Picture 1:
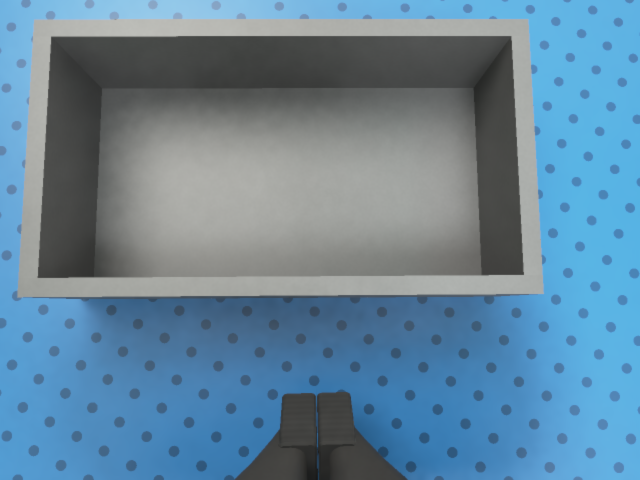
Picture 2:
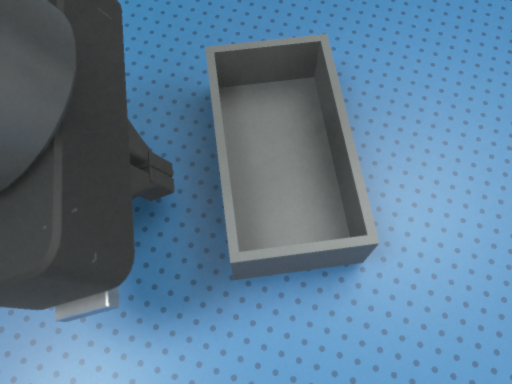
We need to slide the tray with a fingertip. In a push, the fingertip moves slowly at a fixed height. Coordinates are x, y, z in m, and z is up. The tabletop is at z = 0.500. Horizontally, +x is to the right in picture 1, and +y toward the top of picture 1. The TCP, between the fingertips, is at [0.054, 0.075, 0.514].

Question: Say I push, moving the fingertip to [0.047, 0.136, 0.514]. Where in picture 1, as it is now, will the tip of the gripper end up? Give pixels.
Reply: [287, 165]

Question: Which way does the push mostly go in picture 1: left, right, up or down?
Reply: up

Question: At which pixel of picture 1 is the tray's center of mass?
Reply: [286, 175]

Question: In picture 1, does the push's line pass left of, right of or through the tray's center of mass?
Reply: Through it

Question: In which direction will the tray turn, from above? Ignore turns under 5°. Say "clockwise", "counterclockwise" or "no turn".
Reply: no turn

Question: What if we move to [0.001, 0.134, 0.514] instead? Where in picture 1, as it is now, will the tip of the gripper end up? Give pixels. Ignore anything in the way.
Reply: [100, 172]

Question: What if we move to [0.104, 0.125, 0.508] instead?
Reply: [508, 212]
